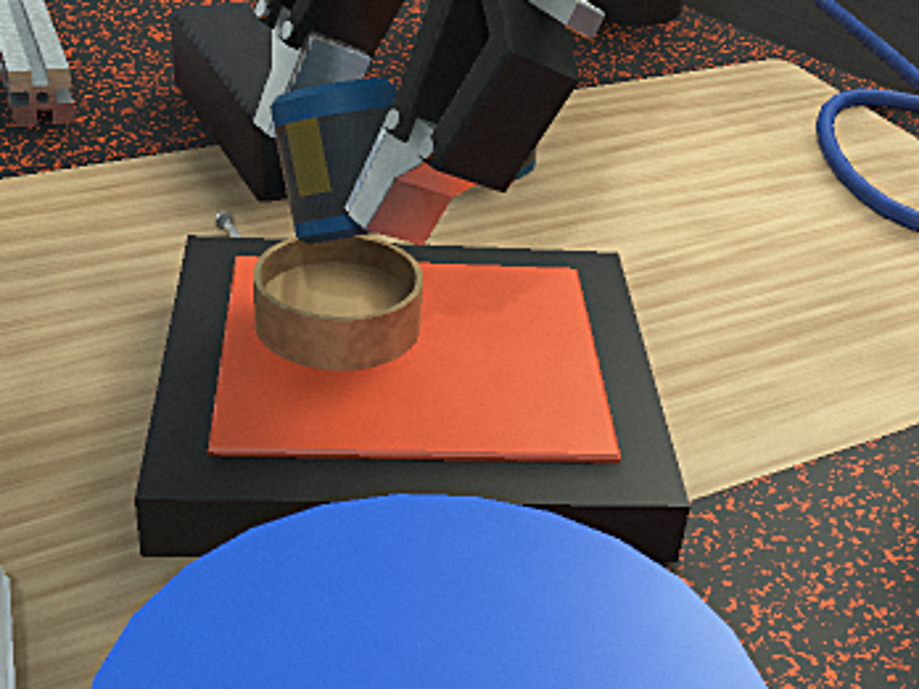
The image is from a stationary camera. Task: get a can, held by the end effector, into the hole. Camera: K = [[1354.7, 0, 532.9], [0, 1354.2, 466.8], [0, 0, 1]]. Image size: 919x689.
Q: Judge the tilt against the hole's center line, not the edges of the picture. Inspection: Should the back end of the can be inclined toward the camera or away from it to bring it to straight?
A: The back end should be inclined 29° toward the camera.
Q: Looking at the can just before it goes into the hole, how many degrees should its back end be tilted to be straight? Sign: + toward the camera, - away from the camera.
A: +29°
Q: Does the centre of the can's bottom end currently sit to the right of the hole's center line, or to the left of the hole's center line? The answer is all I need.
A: right
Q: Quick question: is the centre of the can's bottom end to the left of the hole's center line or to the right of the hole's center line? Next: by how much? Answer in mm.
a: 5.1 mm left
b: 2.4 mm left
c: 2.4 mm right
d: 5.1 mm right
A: d
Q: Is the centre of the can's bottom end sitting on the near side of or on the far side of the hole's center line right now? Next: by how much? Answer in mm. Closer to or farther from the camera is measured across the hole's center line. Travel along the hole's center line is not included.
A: 6.1 mm to the near side
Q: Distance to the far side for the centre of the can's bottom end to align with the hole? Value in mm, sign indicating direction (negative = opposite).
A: +6.1
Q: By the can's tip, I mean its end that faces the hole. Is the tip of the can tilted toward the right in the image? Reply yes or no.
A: yes
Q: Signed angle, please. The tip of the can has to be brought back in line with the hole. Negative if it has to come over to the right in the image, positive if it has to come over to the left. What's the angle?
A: 12°
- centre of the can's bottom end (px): [360, 235]
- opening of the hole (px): [338, 274]
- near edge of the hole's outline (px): [337, 316]
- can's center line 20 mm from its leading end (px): [344, 153]
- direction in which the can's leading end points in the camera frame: [0.17, 0.97, 0.20]
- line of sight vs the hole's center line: 59°
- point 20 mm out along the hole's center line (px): [339, 204]
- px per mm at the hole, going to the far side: 2.0
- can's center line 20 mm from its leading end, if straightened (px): [361, 160]
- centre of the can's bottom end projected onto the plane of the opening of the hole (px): [358, 287]
